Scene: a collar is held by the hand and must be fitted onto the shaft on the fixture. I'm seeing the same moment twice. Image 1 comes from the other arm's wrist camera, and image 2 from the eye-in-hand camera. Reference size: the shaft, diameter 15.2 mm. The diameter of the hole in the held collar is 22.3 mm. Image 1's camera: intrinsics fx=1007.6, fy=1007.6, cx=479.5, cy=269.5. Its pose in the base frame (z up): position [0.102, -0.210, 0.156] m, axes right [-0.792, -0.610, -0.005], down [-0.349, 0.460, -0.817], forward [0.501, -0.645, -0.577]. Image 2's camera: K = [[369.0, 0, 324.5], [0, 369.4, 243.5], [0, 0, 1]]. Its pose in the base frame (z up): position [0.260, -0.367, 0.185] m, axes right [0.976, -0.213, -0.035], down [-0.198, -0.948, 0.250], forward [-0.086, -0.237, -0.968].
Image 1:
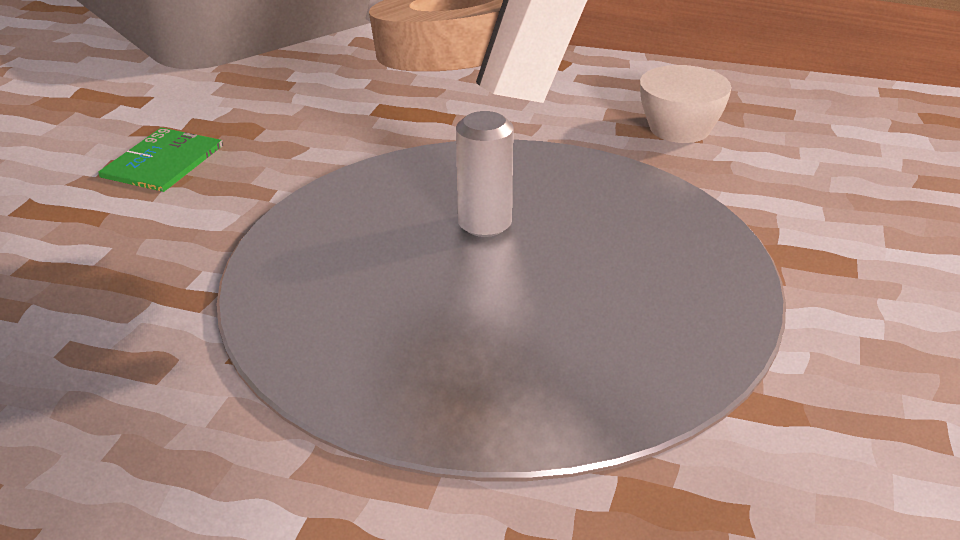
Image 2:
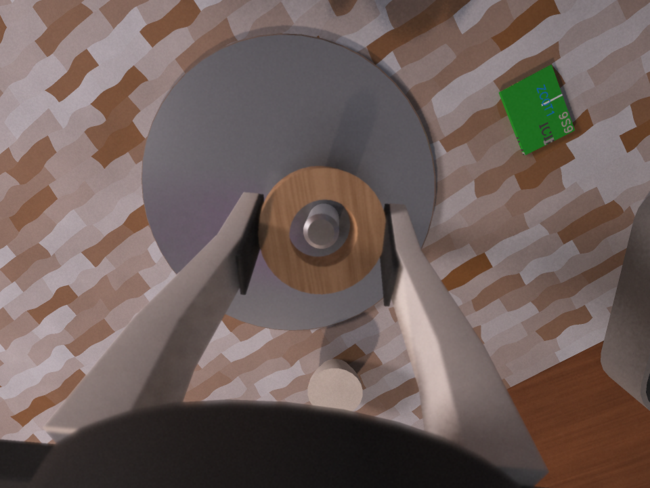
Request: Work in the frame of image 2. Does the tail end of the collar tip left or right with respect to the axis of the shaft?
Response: right

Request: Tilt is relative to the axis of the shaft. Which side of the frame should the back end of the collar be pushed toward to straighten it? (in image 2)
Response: Left

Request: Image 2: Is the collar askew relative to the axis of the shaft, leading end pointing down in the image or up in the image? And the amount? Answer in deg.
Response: up, 1°

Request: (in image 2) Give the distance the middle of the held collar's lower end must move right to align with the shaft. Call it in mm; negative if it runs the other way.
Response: -0.4

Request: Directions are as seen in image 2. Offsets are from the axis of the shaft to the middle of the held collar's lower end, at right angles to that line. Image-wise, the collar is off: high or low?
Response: High

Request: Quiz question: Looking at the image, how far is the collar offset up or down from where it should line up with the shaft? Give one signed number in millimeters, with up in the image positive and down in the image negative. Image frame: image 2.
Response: +7.2 mm
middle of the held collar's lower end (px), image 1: (461, 47)
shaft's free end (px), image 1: (484, 120)
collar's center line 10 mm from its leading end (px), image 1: (455, 6)
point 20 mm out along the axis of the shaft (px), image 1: (484, 48)
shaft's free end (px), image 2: (320, 232)
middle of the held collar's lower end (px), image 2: (319, 226)
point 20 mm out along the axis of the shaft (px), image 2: (318, 244)
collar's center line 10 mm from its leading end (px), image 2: (323, 232)
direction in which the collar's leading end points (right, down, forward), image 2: [-0.15, -0.26, 0.95]
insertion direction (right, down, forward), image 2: [0.04, -0.25, 0.97]
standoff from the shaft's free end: 22.2 mm
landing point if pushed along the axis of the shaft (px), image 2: (321, 215)
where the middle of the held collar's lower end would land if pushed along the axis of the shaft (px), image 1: (462, 128)

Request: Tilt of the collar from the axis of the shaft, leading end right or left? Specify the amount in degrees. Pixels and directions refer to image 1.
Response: right, 6°
